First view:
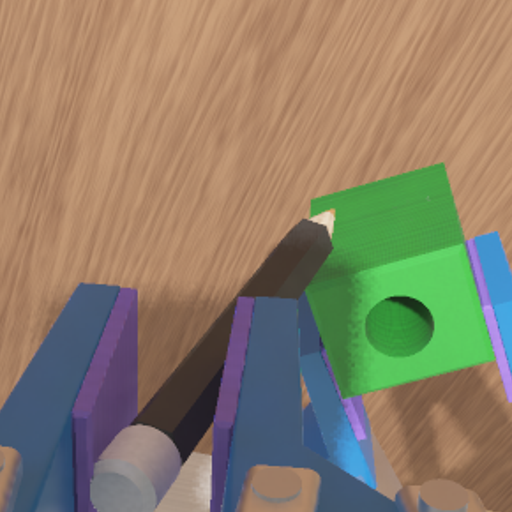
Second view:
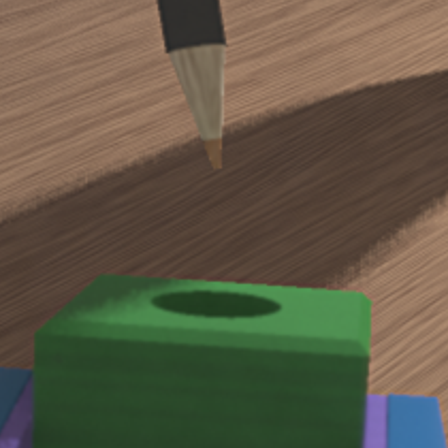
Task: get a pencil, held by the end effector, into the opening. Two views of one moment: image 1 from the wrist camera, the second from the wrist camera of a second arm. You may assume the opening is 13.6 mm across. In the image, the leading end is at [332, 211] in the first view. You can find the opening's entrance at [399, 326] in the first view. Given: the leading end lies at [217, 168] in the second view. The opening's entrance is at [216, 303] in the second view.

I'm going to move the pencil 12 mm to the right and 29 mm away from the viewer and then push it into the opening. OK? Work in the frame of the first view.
Not yet. Swing the pencil's tail end 14° to the right, pivoting on its leading end. Then make that move, and guide it straight in.
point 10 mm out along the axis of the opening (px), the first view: [401, 351]
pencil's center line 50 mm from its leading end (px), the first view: [239, 333]
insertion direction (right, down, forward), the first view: [0.01, -0.41, 0.91]
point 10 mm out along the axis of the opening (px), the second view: [221, 208]
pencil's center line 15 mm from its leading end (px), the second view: [196, 47]
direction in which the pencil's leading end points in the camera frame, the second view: [0.15, 0.98, 0.13]
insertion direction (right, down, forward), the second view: [-0.08, 0.97, 0.22]
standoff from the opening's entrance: 11 mm
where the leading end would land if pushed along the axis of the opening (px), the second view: [213, 252]
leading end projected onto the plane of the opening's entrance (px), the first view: [333, 190]
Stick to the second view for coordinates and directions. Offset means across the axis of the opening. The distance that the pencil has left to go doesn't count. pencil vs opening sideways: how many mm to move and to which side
1 mm, right
